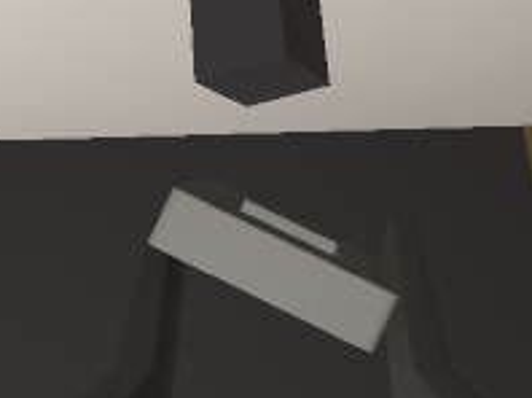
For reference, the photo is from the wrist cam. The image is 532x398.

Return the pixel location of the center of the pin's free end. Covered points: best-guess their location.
(264, 83)

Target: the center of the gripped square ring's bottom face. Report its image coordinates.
(289, 227)

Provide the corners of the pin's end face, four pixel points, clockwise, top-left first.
(194, 82), (285, 55), (330, 85), (246, 107)

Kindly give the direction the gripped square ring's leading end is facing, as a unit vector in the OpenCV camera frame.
[0.43, -0.90, 0.04]

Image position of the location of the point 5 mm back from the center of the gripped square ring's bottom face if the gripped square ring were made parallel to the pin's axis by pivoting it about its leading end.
(292, 256)

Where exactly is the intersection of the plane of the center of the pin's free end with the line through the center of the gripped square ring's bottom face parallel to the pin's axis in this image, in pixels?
(276, 90)

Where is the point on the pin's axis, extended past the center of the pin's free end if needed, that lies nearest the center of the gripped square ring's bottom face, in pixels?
(276, 224)

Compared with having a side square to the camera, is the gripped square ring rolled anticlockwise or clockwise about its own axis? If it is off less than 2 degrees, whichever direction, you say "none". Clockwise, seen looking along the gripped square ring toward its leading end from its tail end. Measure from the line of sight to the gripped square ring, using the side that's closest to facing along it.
none

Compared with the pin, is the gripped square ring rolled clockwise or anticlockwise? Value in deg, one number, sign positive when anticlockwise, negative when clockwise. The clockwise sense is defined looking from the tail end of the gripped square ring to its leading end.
-28

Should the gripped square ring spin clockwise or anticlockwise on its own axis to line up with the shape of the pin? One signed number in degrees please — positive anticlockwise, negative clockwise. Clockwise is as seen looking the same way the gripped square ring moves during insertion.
28

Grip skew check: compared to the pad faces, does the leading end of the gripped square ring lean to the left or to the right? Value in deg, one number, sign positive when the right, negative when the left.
25

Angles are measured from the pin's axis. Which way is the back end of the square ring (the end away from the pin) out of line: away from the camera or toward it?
Away from the camera

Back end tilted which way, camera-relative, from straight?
Away from the camera.

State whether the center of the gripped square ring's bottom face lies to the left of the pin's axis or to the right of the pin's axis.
right

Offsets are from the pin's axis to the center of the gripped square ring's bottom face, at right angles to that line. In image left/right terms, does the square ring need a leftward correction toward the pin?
Yes

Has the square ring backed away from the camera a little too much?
Yes

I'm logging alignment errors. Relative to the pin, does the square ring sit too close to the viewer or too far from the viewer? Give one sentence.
It sits too far from the viewer.

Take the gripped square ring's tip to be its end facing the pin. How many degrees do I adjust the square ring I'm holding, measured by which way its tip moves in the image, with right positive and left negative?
-31°

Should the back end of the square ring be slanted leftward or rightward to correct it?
It should be slanted rightward.
